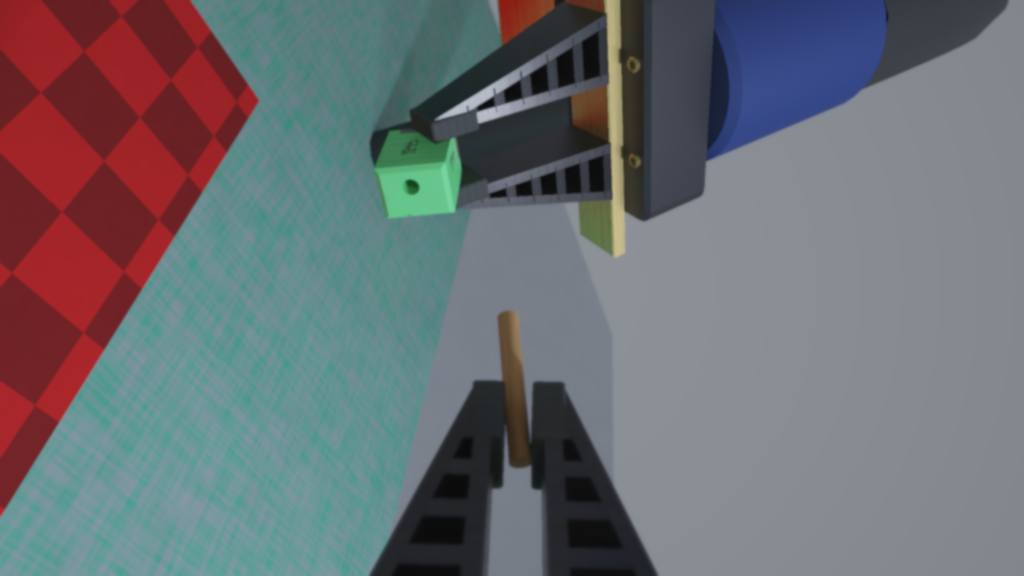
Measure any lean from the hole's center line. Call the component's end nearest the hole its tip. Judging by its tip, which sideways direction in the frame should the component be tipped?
Right

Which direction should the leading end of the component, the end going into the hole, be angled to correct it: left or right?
right

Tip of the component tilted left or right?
Left

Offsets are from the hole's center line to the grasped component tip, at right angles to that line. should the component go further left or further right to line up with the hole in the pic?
further left

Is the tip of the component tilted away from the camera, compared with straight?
No

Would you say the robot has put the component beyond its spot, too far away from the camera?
Yes
